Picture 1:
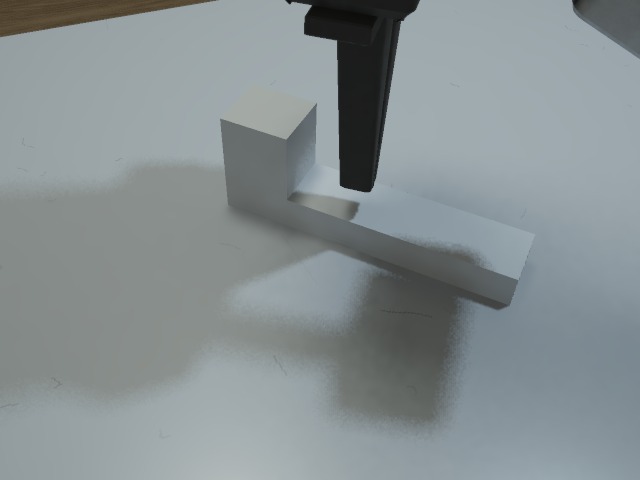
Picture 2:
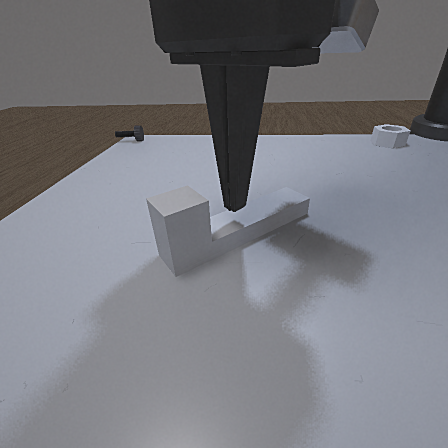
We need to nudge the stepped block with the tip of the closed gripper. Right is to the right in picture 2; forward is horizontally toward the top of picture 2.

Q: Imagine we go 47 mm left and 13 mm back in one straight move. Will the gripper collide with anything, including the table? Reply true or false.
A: true
